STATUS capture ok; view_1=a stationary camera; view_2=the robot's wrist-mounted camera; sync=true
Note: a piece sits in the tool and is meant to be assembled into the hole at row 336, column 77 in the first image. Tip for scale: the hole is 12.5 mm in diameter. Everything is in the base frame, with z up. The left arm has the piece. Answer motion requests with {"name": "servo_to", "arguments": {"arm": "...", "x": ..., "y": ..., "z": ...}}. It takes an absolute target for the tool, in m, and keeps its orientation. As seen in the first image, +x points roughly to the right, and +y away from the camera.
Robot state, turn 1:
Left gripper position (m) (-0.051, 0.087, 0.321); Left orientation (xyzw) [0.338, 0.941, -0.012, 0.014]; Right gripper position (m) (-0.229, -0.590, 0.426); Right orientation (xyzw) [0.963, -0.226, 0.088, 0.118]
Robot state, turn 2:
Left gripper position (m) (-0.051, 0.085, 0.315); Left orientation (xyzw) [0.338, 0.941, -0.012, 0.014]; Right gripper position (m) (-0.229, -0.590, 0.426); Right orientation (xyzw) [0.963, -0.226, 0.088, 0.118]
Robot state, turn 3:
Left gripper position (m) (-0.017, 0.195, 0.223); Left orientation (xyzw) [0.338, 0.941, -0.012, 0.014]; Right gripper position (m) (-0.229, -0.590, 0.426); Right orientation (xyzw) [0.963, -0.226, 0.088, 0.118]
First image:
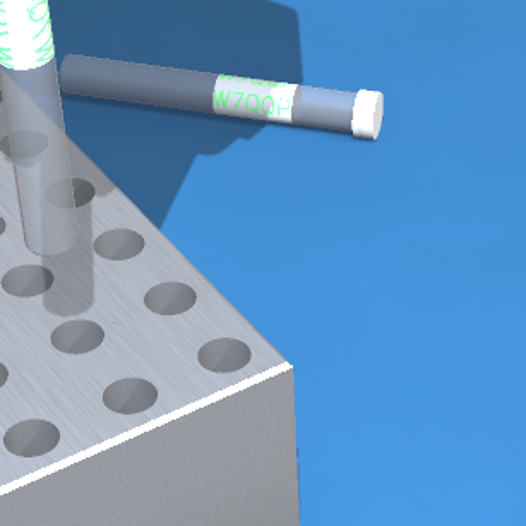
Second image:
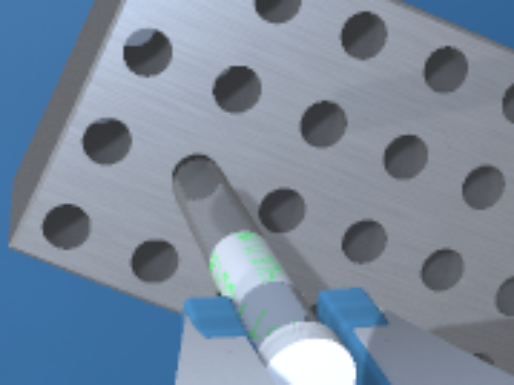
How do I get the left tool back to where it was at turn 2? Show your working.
Now at (-0.017, 0.195, 0.223)
Move by (-0.034, -0.110, 0.092)
x: -0.017 - 0.034 = -0.051
y: 0.195 - 0.110 = 0.085
z: 0.223 + 0.092 = 0.315
Final answer: {"name": "servo_to", "arguments": {"arm": "left", "x": -0.051, "y": 0.085, "z": 0.315}}
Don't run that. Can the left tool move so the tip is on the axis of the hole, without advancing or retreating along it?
{"name": "servo_to", "arguments": {"arm": "left", "x": -0.015, "y": 0.205, "z": 0.223}}
